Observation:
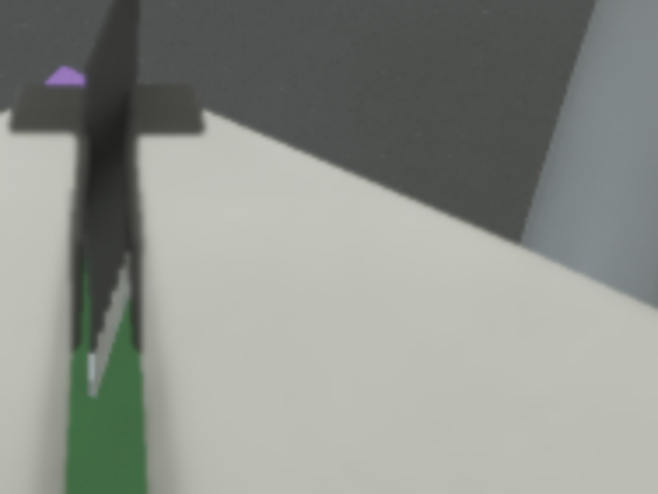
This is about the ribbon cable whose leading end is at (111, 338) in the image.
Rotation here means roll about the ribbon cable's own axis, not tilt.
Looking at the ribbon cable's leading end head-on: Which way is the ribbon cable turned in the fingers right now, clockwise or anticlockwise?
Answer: Anticlockwise
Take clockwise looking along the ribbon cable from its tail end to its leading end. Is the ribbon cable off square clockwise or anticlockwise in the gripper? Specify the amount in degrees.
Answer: 16.2° clockwise
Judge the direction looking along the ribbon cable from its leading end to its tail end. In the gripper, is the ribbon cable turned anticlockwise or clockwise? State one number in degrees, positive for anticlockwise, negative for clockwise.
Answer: 16.2
